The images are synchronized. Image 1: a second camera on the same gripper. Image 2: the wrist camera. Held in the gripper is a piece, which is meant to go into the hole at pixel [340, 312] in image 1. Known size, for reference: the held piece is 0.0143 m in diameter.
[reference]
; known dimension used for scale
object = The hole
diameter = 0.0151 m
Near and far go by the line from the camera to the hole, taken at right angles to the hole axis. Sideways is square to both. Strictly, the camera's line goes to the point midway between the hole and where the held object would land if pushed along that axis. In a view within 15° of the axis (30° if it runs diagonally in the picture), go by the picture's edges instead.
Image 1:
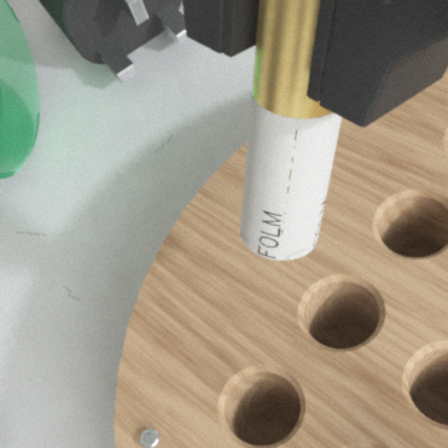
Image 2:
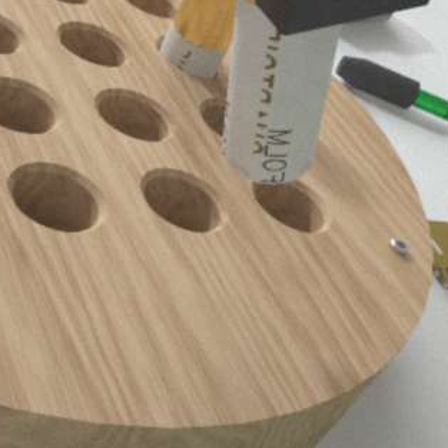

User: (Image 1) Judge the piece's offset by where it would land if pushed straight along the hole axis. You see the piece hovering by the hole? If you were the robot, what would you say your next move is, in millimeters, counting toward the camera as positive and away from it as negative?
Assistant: +8.6 mm

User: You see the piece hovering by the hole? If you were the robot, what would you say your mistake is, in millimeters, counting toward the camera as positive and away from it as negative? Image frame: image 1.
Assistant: -8.6 mm

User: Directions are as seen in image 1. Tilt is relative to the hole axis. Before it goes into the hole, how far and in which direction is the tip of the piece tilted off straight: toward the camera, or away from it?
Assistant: 13° toward the camera

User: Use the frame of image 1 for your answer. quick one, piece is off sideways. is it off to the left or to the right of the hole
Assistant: to the left

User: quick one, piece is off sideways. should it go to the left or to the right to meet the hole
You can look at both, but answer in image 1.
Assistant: to the right

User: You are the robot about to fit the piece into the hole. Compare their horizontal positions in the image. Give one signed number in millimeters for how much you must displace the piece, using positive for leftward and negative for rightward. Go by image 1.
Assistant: -7.7 mm

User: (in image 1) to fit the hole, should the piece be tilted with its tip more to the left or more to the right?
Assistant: right
